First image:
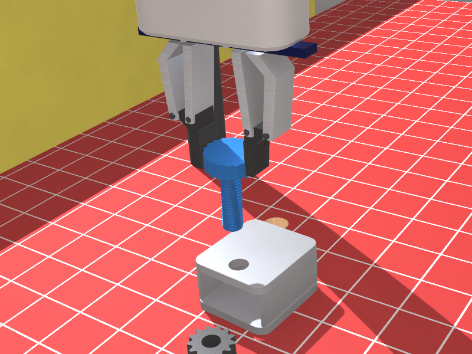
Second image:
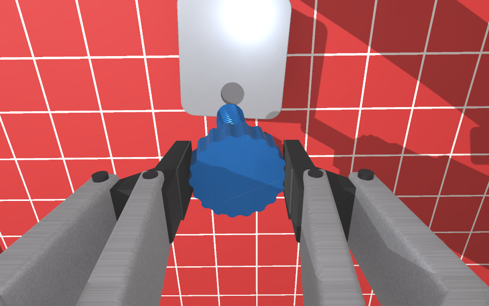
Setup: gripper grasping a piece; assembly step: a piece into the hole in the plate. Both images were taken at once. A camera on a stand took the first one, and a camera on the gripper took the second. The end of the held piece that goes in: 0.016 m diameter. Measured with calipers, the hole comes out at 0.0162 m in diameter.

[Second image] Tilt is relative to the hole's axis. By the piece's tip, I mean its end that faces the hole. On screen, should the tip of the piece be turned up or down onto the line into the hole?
down
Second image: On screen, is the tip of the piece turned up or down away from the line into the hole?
up
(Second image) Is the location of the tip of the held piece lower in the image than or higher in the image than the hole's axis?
Lower
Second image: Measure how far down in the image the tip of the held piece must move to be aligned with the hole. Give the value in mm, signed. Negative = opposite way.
-3.8
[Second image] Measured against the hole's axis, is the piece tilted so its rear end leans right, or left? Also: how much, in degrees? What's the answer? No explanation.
Right, 6 degrees
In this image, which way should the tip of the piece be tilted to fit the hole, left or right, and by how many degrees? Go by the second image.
Right, 6 degrees
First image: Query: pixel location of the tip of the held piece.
[232, 225]
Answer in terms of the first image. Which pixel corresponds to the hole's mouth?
[238, 264]
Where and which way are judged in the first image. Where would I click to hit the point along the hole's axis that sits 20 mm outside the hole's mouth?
[236, 242]
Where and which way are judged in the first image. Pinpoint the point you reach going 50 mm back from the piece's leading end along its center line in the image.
[230, 170]
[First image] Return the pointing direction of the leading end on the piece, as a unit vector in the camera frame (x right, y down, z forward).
[0.03, 0.83, 0.56]
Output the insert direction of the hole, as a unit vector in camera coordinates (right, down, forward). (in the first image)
[0.07, 0.89, 0.46]
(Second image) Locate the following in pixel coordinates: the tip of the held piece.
[230, 115]
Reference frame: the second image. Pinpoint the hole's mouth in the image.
[232, 94]
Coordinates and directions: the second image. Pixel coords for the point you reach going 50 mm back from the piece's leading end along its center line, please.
[235, 158]
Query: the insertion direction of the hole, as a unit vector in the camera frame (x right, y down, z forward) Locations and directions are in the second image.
[0.00, -0.42, 0.91]
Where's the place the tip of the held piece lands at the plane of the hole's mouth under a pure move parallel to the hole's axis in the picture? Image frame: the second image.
[233, 99]
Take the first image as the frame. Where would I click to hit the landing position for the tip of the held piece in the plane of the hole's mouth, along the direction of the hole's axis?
[236, 267]
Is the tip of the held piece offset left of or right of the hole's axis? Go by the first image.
Left
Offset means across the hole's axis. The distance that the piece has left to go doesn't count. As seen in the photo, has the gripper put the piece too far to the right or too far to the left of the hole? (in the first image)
It has put it too far to the left.
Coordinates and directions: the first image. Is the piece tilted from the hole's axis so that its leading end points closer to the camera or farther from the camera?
Farther
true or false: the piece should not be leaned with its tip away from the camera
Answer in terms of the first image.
true
